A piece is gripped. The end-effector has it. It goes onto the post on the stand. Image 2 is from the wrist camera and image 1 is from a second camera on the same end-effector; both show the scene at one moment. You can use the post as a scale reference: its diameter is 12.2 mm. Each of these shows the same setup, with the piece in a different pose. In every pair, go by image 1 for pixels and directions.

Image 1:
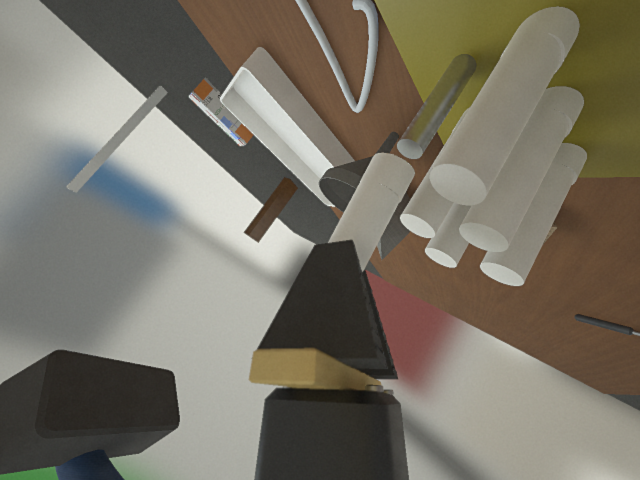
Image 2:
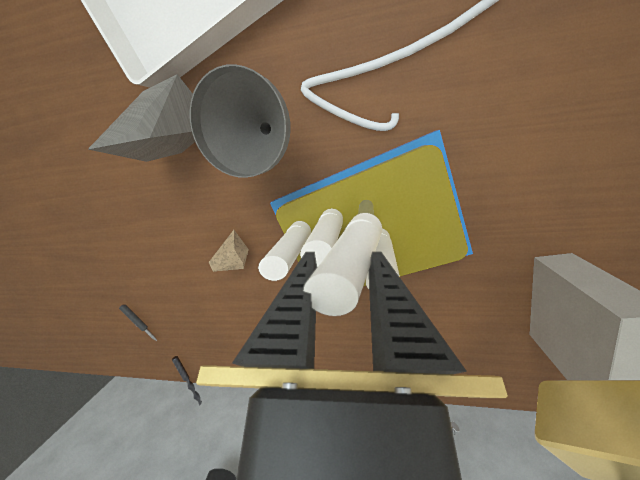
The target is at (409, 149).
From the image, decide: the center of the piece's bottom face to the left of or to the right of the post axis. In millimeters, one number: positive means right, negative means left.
-1.9
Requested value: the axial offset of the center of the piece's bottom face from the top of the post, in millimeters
10.3 mm

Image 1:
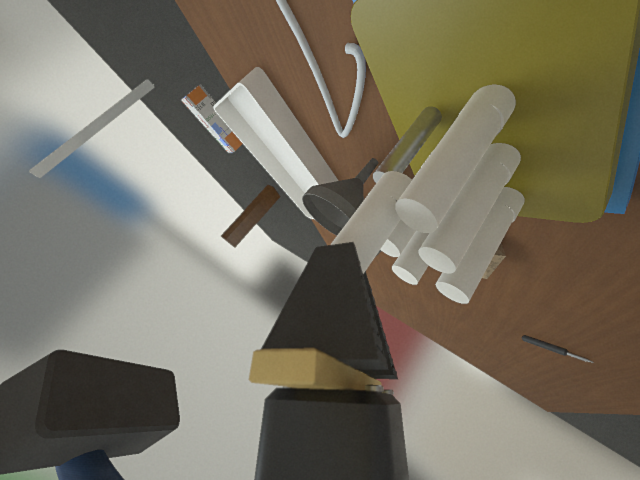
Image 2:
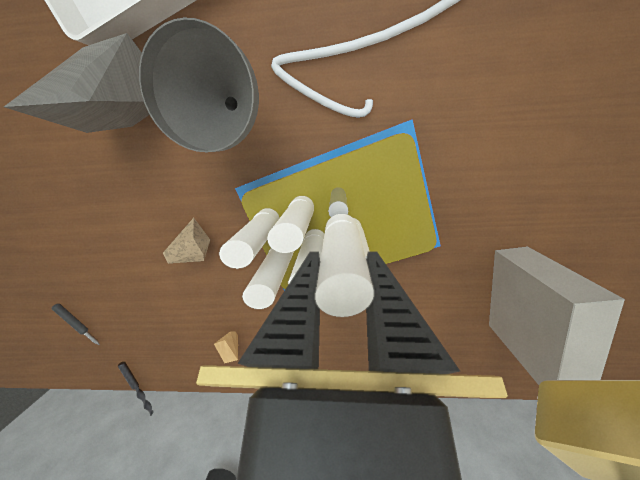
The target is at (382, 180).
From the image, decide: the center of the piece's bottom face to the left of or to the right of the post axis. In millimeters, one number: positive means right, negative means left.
+8.8
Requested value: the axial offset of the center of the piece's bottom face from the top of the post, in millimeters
2.0 mm
